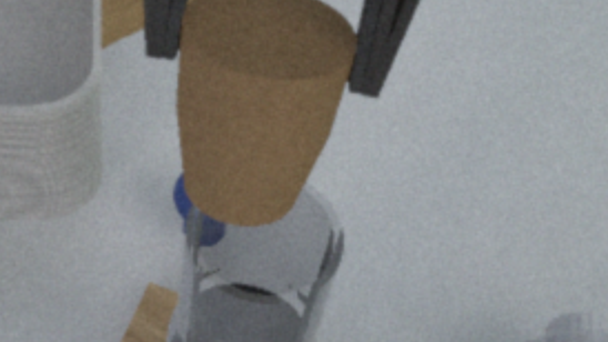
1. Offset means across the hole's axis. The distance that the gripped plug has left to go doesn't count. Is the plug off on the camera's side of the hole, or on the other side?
the camera's side
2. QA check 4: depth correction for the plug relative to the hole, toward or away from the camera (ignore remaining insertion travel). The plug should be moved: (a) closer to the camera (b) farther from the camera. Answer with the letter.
b
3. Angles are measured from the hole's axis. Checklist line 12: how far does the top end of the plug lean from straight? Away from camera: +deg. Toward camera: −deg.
14.9°
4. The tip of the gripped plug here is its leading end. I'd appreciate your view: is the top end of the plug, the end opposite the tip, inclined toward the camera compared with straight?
No
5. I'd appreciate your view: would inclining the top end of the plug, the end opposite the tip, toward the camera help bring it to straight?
Yes
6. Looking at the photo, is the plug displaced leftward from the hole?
Yes
